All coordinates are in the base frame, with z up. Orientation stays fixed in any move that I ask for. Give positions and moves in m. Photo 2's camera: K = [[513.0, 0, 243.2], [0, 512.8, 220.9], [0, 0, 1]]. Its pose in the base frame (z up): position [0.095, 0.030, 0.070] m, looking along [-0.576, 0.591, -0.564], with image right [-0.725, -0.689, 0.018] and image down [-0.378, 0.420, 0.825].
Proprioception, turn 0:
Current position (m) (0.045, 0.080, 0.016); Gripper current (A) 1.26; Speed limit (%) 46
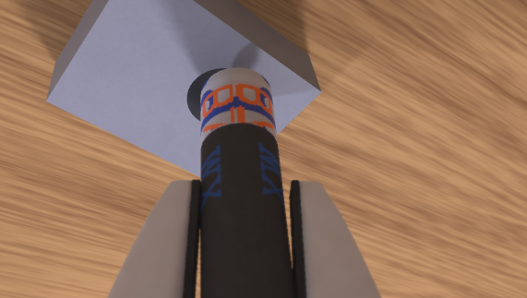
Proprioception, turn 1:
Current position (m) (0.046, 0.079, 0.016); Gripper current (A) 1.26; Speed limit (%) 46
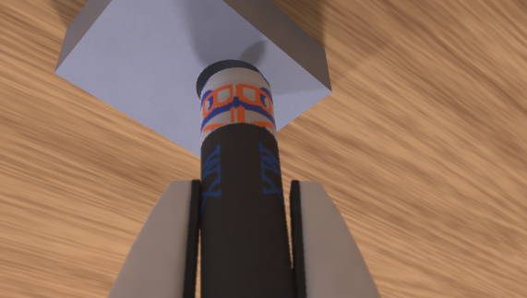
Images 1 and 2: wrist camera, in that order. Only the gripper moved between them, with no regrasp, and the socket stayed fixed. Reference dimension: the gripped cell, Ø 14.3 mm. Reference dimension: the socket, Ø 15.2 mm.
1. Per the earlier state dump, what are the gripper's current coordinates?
(0.046, 0.079, 0.016)
